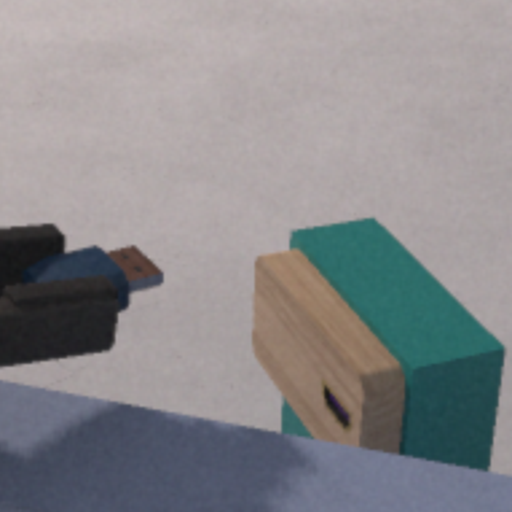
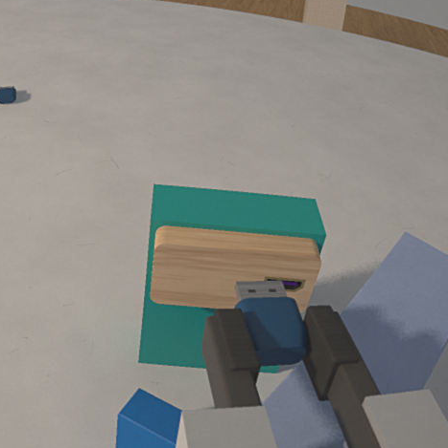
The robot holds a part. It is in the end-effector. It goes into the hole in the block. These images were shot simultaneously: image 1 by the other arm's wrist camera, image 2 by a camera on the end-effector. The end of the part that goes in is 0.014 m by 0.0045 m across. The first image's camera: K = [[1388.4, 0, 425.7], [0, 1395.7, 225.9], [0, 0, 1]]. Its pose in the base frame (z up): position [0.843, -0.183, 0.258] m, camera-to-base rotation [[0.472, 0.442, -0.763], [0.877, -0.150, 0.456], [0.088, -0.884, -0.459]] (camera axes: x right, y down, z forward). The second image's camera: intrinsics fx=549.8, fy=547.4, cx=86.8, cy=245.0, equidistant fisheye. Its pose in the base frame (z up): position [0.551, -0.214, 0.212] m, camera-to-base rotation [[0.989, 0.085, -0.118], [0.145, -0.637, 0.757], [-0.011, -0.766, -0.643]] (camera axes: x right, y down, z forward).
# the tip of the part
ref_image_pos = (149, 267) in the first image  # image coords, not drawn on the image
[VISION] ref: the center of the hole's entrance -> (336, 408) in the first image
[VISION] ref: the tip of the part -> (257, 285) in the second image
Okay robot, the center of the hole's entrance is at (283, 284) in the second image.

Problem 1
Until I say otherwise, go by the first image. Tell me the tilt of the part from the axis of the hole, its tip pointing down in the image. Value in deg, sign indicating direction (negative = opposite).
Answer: -5
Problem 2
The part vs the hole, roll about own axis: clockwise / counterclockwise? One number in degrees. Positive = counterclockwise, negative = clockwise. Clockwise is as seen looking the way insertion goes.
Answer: 0
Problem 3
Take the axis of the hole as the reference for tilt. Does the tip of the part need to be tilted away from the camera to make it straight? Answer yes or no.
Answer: no
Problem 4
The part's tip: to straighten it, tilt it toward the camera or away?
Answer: Toward, by 7°.
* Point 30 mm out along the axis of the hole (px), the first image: (215, 436)
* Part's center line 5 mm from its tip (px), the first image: (129, 272)
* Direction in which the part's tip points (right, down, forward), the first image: [0.80, -0.22, 0.56]
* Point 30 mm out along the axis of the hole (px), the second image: (292, 343)
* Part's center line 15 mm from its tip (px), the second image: (269, 324)
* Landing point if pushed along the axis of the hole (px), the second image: (247, 209)
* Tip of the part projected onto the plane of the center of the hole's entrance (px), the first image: (307, 240)
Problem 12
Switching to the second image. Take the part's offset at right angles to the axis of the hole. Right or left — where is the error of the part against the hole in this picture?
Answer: Left
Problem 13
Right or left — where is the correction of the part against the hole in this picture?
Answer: Right
